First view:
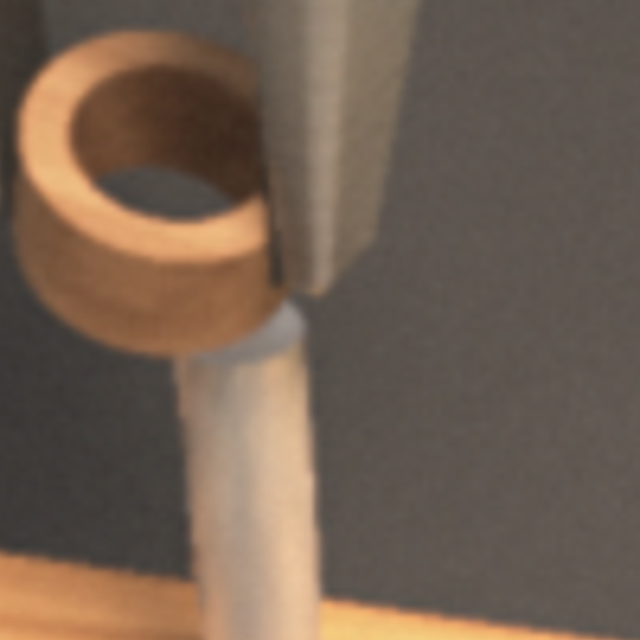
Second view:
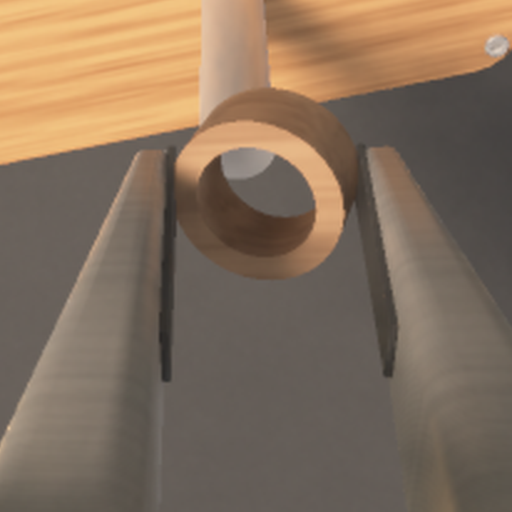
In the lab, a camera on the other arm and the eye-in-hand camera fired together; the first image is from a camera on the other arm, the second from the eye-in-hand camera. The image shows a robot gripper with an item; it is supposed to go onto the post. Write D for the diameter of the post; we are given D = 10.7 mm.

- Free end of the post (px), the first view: [237, 328]
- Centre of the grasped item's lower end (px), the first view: [156, 244]
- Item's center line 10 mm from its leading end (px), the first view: [169, 149]
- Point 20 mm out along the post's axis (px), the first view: [219, 95]
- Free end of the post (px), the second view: [237, 148]
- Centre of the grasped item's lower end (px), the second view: [277, 165]
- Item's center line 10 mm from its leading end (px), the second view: [256, 201]
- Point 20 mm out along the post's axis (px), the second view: [241, 241]
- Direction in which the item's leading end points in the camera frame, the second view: [0.27, -0.48, 0.83]
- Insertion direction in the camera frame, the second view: [-0.03, -0.63, 0.78]
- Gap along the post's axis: 7.9 mm
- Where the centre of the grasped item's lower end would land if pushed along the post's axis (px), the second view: [274, 131]
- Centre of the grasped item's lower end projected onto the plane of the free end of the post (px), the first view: [165, 332]
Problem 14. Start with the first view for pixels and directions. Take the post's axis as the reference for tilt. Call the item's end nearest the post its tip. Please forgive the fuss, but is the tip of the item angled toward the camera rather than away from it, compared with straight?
No
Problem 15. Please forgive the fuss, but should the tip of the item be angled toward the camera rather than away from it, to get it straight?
Yes
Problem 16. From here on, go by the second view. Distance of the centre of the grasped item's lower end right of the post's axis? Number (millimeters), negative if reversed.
5.3
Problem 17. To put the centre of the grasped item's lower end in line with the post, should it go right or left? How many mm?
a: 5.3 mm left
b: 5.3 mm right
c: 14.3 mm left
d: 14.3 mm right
a
